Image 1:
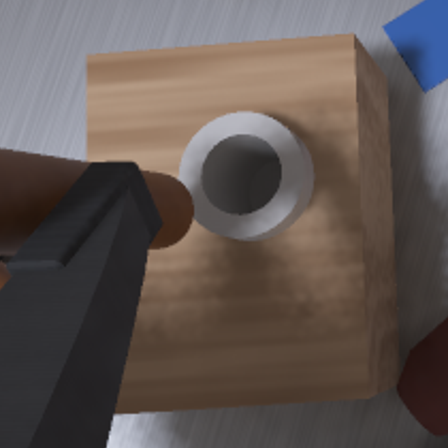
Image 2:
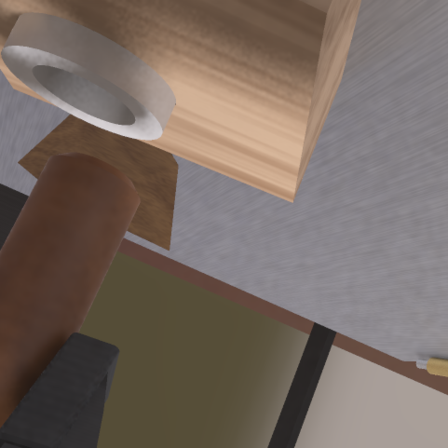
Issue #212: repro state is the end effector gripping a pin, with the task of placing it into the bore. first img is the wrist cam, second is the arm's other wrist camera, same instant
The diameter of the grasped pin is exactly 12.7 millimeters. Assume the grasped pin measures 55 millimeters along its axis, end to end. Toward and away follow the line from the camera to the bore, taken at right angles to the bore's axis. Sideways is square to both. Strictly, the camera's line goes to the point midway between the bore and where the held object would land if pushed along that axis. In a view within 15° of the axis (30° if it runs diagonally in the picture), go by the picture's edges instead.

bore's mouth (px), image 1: x=241, y=174
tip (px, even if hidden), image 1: x=161, y=211
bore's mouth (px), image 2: x=85, y=96
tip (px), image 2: x=100, y=172
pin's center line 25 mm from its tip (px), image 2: x=22, y=328
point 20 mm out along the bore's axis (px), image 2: x=30, y=212
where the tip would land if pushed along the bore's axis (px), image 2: x=133, y=98
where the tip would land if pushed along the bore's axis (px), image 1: x=196, y=219

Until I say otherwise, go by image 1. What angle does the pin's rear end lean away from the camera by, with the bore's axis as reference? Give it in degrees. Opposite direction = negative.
-2

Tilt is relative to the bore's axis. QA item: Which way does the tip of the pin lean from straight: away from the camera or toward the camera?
The tip leans 2° away from the camera.

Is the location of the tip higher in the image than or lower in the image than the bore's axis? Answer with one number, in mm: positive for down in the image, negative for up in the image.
11

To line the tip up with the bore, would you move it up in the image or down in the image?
up

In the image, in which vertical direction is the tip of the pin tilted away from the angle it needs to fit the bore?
Up

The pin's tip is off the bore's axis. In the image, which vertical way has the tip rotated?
Up

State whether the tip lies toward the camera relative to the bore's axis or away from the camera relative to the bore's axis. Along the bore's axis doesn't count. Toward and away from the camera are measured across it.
away

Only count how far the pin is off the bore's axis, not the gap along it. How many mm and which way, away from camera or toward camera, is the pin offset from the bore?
5 mm away from the camera.

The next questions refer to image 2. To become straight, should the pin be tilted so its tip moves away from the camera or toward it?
It should be tilted so its tip moves toward the camera.

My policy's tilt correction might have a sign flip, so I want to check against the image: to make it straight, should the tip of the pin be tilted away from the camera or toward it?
The tip should be tilted toward the camera.

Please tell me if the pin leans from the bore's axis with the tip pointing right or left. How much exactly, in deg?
right, 2 deg

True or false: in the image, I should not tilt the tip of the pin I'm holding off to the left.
False
